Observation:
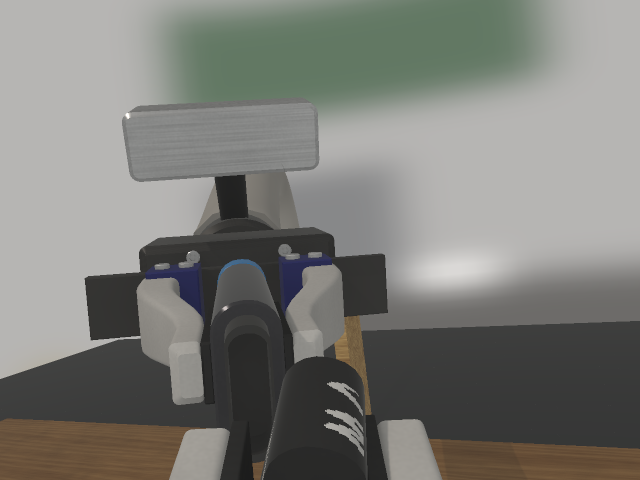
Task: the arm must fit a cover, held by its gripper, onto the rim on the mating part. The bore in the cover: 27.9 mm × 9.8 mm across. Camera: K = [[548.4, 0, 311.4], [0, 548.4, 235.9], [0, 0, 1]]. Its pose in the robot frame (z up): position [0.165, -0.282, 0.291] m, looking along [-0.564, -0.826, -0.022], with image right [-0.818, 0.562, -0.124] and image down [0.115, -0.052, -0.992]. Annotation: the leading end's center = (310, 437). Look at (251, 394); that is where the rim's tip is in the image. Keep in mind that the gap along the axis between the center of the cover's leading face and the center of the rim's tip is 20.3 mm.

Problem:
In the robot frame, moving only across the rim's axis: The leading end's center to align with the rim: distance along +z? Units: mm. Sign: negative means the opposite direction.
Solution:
1

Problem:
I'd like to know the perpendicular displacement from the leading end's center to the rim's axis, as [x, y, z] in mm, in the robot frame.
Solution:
[7.6, -3.8, 0.7]

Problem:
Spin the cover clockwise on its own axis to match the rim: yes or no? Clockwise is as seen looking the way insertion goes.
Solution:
No

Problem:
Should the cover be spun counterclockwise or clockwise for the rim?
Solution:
Counterclockwise

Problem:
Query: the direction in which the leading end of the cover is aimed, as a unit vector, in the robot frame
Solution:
[-0.62, -0.71, 0.32]

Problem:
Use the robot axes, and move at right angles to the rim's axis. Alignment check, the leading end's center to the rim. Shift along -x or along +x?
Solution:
+x

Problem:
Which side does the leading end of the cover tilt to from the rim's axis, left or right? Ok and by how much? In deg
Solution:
Right, 14°

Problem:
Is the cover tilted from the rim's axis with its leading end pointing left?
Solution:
No

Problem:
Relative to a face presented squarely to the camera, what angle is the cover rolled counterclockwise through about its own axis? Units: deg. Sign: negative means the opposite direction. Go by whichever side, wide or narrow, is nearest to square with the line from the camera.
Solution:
-7

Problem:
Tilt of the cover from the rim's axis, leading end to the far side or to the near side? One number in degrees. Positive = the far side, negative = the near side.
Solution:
-14

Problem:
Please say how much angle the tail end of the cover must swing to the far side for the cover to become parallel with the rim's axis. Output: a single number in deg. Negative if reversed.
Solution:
-14
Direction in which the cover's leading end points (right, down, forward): [0.07, -0.35, 0.93]
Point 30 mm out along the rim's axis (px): (258, 475)
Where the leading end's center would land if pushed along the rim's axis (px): (295, 391)
